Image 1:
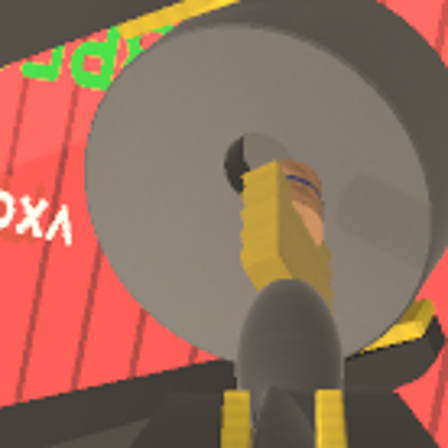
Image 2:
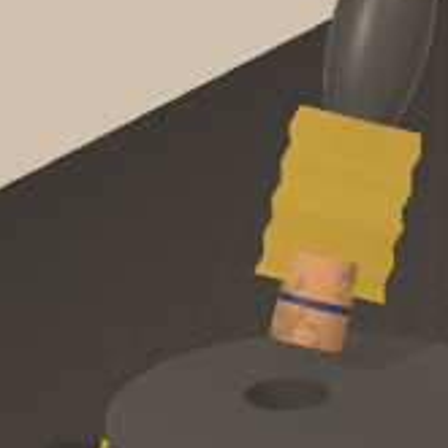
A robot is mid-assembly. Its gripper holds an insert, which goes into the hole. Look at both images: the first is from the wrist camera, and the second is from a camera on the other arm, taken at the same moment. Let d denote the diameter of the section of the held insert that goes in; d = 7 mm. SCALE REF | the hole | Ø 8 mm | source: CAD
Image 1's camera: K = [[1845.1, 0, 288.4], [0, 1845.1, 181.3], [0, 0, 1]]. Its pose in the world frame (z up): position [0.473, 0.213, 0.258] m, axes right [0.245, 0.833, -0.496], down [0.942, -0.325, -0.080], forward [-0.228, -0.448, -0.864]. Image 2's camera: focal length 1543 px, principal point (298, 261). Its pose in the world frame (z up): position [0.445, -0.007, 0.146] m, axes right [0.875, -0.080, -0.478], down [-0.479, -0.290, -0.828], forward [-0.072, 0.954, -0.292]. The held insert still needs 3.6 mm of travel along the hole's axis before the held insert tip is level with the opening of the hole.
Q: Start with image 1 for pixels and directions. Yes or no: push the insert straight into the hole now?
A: No. Swing the insert's rear end 19 degrees to the left and 8 degrees toward the top of the picture, pivoting on its tip. Move the insert 4.2 mm to the left. Then push it straight in.
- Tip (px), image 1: (287, 187)
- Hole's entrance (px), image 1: (260, 169)
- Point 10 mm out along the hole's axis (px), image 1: (225, 205)
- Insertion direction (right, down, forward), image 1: [0.33, -0.36, 0.87]
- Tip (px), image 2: (304, 343)
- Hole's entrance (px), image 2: (287, 394)
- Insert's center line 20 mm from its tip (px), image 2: (355, 136)
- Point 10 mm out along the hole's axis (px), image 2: (284, 291)
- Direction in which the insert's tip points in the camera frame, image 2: [-0.23, 0.97, 0.03]
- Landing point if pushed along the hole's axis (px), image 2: (305, 378)
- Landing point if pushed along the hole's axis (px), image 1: (298, 175)
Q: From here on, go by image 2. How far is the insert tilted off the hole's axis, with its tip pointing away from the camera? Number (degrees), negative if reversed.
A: -15
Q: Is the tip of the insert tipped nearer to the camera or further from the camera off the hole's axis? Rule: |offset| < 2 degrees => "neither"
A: Nearer
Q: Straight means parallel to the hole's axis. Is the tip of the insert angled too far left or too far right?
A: Too far left
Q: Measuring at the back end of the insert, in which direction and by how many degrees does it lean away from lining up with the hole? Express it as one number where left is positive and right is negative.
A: -15°
